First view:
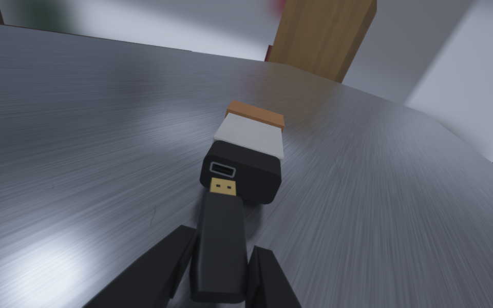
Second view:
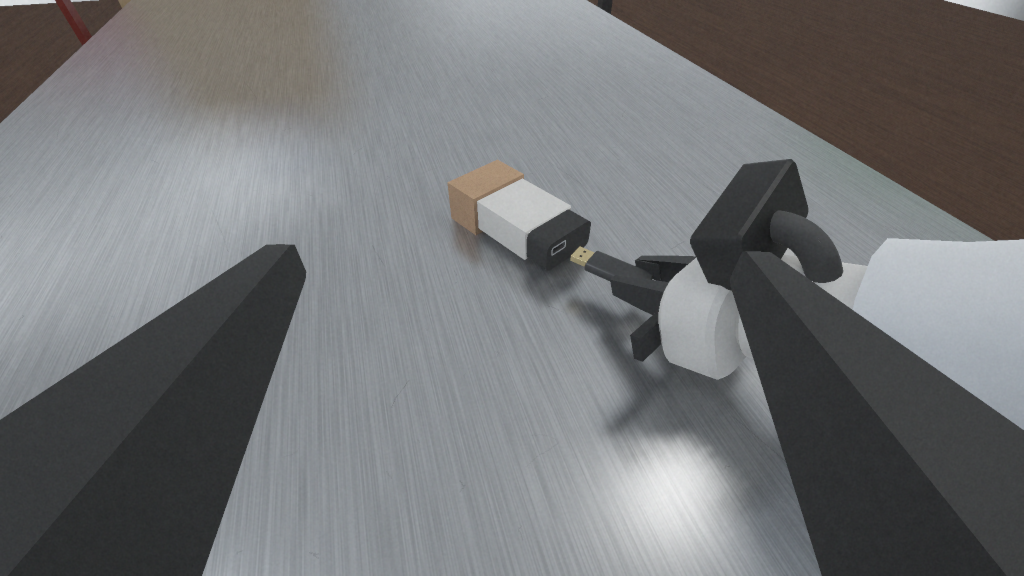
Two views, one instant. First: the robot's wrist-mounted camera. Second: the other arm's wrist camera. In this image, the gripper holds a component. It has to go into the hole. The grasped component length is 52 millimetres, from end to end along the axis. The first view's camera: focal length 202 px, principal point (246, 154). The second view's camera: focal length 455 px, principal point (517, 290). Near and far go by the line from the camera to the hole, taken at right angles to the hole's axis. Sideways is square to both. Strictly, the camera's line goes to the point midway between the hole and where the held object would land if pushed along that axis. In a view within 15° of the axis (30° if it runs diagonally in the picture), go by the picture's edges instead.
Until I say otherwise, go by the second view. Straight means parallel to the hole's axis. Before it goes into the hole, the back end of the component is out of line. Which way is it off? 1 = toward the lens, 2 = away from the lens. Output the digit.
2

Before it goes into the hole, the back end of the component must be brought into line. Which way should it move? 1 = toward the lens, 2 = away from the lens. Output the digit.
1

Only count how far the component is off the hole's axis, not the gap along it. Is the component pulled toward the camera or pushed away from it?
pushed

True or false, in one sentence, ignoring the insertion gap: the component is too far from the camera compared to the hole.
True, it is too far from the camera.

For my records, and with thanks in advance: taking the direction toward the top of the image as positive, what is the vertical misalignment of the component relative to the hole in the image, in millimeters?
+3 mm

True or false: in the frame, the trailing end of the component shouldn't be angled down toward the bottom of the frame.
False

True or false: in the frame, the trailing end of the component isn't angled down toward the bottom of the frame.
True

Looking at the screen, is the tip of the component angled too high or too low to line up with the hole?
Too low
